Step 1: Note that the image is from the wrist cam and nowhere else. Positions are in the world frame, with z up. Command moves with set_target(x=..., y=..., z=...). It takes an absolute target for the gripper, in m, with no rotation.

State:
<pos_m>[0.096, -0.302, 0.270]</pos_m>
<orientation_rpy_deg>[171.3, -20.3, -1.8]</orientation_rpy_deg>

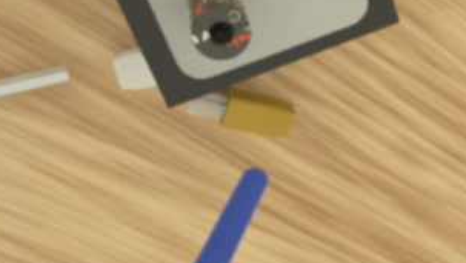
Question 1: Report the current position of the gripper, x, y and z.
[0.096, -0.302, 0.270]
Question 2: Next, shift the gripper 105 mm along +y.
set_target(x=0.096, y=-0.197, z=0.270)
